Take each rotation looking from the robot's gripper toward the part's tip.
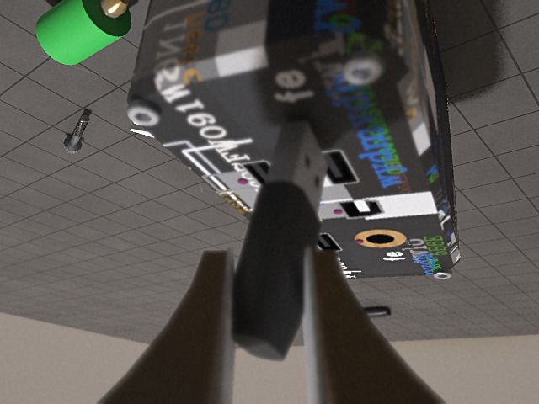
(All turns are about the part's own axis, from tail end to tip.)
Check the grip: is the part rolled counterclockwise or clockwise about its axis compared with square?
Counterclockwise
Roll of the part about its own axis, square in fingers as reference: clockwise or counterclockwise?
Counterclockwise
